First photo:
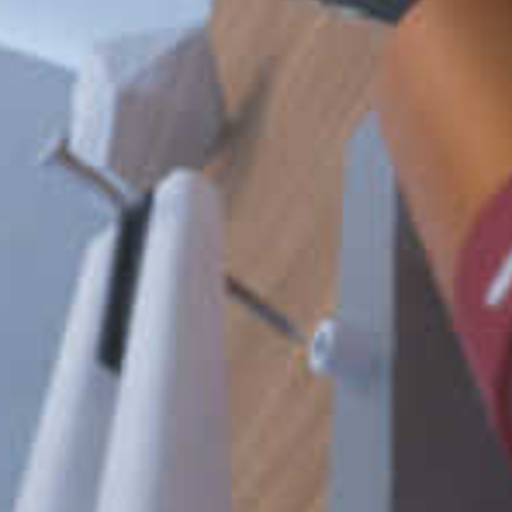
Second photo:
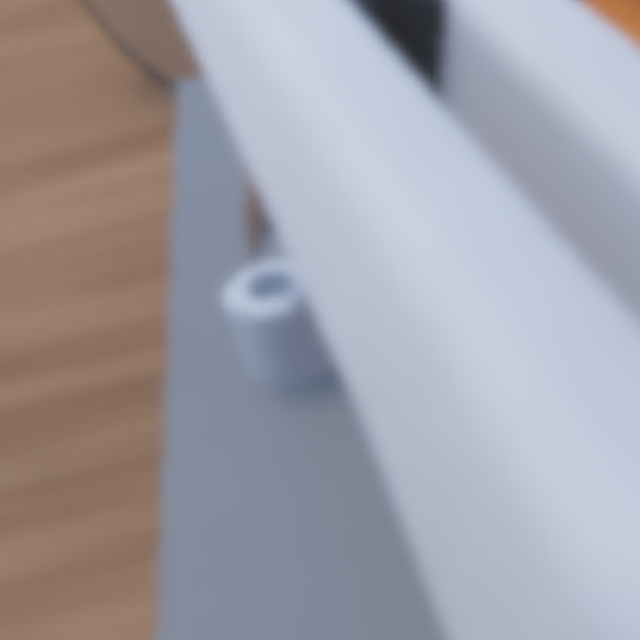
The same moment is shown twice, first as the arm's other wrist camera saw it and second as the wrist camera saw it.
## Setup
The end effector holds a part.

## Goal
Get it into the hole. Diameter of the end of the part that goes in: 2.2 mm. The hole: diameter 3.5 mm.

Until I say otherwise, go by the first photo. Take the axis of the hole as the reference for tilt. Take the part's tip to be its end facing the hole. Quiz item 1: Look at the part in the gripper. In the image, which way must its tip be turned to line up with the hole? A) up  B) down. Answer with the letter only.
A
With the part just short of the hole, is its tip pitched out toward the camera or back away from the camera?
Back away from the camera
